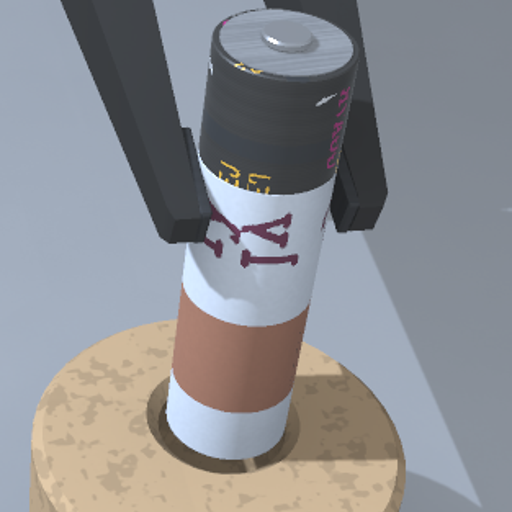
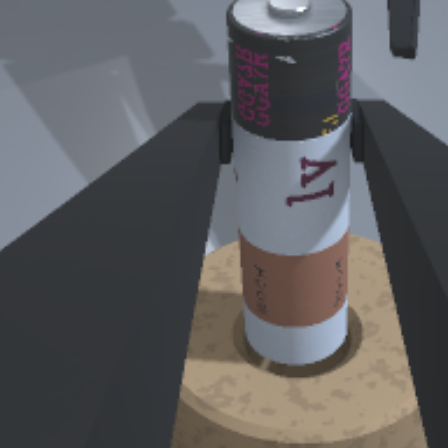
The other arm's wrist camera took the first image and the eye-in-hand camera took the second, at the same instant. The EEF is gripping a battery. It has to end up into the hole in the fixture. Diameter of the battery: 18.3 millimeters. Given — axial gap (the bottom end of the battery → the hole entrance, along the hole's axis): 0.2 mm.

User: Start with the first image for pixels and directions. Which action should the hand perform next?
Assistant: It's lined up and straight, so push it straight in.
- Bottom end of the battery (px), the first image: (225, 417)
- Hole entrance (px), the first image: (223, 417)
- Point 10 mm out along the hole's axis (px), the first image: (230, 369)
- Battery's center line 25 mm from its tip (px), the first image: (245, 291)
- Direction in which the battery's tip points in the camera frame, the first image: [-0.06, 0.78, 0.62]
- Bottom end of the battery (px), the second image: (296, 329)
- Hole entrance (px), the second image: (297, 331)
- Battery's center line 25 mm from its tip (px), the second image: (293, 226)
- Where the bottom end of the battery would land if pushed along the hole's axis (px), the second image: (296, 330)
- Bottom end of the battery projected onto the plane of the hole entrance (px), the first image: (225, 418)
